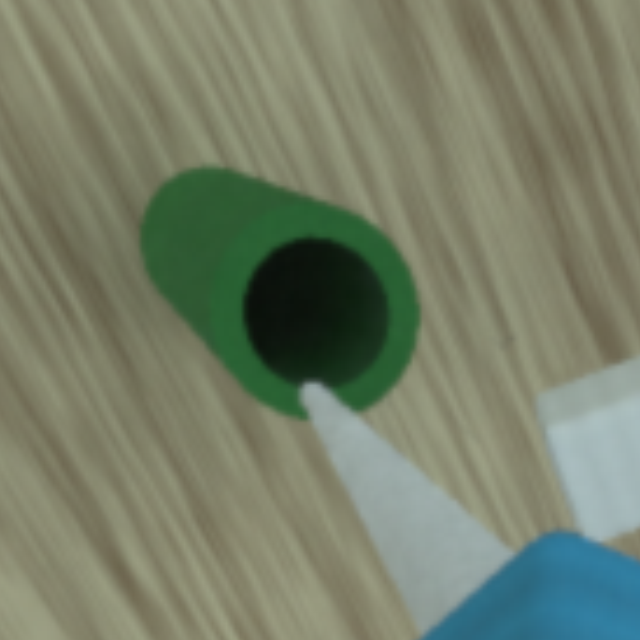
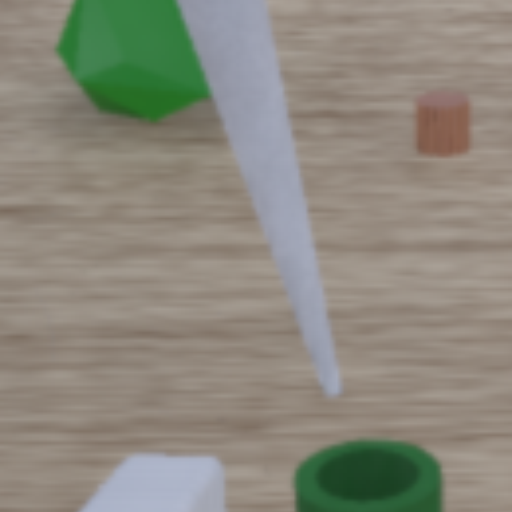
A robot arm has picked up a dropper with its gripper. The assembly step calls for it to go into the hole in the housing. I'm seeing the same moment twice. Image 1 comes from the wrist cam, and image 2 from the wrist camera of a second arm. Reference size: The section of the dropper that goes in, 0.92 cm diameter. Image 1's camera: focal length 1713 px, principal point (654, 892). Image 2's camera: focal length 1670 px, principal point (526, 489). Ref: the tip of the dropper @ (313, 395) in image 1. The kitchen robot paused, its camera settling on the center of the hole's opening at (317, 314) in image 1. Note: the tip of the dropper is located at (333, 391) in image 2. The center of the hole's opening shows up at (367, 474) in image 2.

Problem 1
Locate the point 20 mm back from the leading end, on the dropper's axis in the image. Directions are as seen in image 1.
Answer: (393, 498)

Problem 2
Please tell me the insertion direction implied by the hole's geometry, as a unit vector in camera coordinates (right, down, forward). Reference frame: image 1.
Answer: [-0.34, -0.40, 0.85]

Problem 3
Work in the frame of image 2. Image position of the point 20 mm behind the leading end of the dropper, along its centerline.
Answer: (283, 215)

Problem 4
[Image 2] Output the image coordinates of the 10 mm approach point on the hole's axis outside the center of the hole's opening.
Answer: (362, 390)

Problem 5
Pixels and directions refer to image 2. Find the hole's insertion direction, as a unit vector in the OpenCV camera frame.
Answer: [0.01, 0.86, 0.51]

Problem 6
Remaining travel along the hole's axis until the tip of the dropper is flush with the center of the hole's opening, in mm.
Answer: 8 mm

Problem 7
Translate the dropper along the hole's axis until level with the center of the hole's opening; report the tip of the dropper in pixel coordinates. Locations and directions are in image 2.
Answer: (338, 458)

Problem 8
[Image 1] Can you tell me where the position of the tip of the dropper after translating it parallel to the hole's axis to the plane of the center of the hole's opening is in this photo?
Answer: (295, 378)

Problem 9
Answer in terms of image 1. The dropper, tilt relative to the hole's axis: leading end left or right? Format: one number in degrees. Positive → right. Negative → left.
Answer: -4

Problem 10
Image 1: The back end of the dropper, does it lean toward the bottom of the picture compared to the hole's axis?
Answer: yes

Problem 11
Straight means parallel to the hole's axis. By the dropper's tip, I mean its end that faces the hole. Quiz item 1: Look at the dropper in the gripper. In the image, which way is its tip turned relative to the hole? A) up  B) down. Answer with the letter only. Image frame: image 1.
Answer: A

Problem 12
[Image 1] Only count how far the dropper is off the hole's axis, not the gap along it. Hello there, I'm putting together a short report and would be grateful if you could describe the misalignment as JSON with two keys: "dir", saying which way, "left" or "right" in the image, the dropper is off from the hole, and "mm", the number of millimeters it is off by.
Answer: {"dir": "left", "mm": 2}

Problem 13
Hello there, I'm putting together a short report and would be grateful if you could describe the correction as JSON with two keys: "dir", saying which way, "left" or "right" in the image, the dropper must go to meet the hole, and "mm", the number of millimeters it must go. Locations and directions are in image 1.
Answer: {"dir": "right", "mm": 2}

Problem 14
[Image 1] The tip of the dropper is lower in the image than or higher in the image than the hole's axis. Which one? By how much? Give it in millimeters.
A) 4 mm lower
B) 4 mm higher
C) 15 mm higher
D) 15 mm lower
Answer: A

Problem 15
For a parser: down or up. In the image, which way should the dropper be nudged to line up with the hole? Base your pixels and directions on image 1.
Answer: up
